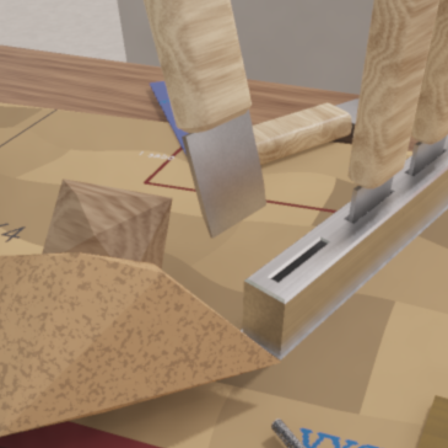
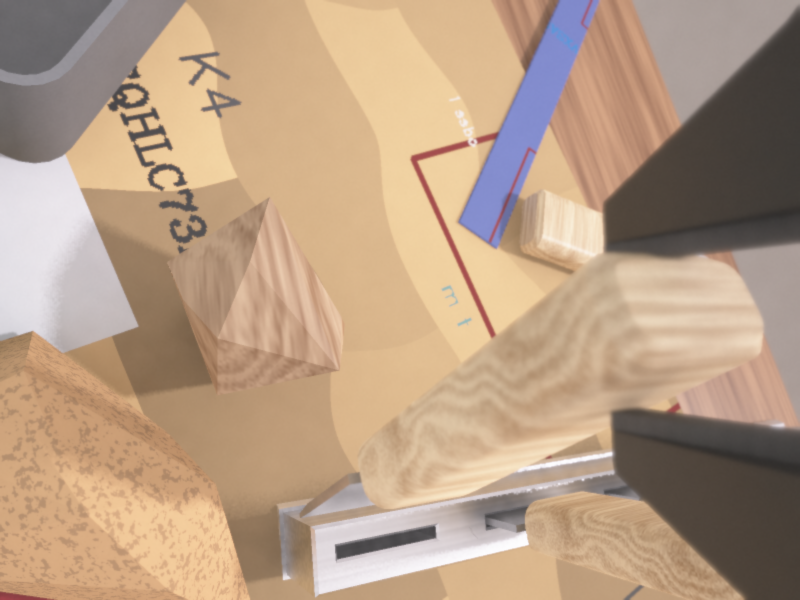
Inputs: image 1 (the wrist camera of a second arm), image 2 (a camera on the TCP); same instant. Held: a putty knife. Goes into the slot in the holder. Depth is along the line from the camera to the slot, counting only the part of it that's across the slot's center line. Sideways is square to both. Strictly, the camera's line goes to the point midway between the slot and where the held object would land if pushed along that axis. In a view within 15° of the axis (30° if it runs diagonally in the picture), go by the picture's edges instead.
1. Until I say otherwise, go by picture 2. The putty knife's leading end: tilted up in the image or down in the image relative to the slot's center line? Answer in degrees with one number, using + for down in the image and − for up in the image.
18
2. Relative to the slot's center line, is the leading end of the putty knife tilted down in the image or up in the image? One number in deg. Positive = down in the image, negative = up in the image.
18
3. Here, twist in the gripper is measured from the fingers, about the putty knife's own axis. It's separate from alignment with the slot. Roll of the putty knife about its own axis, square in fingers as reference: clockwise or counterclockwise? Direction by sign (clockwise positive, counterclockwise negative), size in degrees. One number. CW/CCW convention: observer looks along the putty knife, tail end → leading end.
1
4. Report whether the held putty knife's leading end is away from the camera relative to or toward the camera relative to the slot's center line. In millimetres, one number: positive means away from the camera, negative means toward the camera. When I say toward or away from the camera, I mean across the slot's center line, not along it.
-20.2
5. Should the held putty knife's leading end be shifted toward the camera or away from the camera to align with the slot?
away
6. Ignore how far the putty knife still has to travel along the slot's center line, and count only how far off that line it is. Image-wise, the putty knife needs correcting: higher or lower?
Lower
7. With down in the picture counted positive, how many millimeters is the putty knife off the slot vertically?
-4.6 mm
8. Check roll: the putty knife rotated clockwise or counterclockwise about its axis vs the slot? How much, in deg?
0 deg
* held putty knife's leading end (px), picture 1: (239, 221)
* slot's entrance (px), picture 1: (300, 258)
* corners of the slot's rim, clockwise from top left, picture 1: (270, 277), (320, 238), (328, 241), (278, 281)
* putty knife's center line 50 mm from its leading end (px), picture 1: (200, 54)
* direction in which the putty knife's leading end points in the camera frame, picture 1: [0.20, 0.87, 0.45]
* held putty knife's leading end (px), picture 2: (354, 506)
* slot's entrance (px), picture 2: (389, 542)
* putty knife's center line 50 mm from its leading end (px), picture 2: (465, 438)
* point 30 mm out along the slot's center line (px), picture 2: (450, 568)
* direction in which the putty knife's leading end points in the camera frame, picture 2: [-0.42, 0.46, 0.78]
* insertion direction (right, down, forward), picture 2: [-0.45, 0.14, 0.88]
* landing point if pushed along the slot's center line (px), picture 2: (328, 496)
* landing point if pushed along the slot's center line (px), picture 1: (238, 263)
